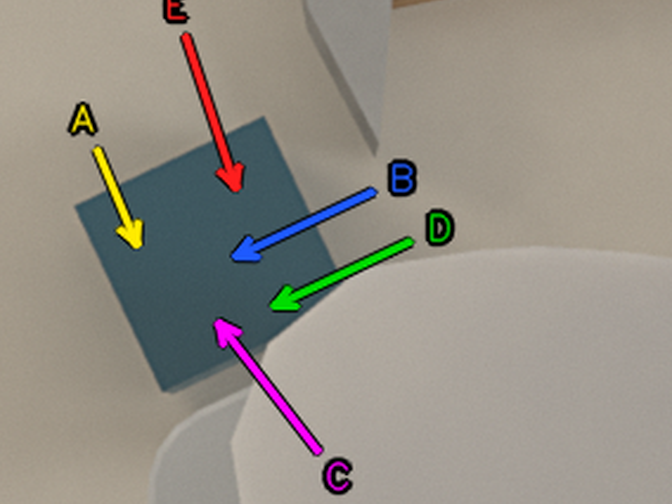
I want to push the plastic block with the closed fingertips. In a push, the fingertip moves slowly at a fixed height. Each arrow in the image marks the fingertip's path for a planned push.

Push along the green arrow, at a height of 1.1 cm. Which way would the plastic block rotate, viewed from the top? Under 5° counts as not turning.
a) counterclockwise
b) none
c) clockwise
c

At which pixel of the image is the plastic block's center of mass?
[216, 261]

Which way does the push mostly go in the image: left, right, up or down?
left

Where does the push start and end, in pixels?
From [409, 241] to [275, 305]
